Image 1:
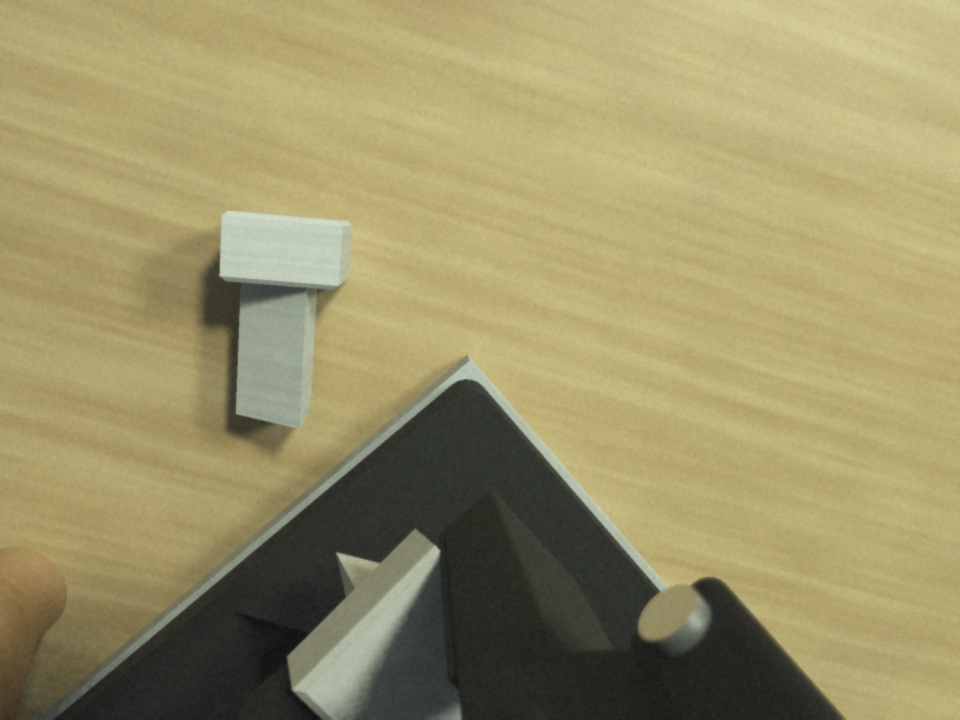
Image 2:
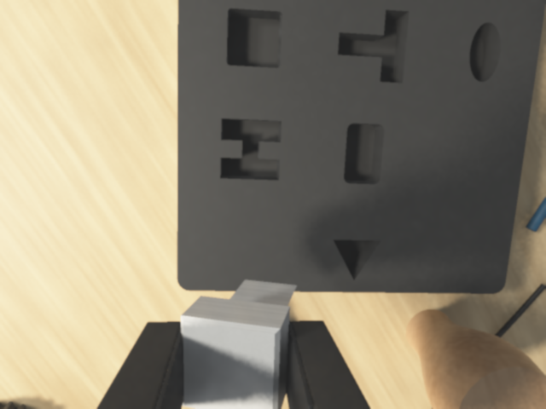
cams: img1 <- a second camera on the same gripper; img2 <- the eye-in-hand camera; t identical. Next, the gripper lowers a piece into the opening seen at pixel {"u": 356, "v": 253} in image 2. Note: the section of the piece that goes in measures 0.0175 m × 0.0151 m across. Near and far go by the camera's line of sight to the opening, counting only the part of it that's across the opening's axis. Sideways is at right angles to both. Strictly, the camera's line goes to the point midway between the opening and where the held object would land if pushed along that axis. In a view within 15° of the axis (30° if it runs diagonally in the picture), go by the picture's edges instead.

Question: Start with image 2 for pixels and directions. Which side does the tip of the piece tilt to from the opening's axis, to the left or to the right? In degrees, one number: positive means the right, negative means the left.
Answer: 14.9

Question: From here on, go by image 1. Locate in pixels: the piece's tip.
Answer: x=374, y=592

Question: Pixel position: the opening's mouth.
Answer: x=271, y=647

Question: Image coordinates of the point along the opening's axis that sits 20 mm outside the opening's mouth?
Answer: x=253, y=701

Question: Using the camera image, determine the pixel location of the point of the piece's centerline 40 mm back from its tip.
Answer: x=424, y=671

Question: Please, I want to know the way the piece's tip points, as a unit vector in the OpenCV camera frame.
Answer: [-0.29, 0.03, 0.96]

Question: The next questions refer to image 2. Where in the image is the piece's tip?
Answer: x=270, y=297

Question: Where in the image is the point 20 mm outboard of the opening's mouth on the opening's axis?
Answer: x=370, y=269

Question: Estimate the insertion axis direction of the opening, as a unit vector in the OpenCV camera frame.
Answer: [-0.08, -0.18, 0.98]

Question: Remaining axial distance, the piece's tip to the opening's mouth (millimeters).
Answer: 32.6 mm

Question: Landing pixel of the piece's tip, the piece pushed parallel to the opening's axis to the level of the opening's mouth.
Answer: x=264, y=265

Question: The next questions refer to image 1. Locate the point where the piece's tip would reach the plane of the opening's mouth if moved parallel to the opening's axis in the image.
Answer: x=383, y=522
